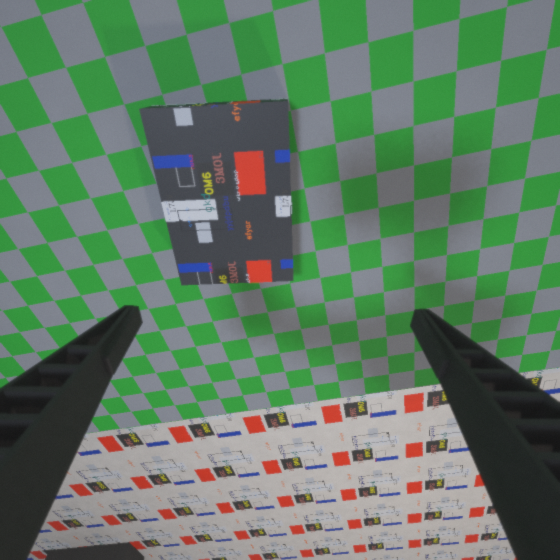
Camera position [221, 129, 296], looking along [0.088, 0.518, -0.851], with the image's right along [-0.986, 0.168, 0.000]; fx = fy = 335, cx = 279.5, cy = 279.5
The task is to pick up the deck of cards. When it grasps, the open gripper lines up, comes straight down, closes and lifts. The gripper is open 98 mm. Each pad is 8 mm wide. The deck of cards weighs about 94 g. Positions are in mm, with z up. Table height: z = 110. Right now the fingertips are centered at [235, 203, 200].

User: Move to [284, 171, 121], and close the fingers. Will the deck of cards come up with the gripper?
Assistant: No.

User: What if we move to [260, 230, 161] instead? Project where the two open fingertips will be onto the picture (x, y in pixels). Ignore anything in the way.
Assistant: [141, 314] and [333, 316]

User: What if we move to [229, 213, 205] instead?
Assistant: [163, 341] and [432, 344]

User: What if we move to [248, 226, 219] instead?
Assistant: [112, 404] and [390, 406]

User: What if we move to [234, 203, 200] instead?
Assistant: [142, 313] and [412, 317]
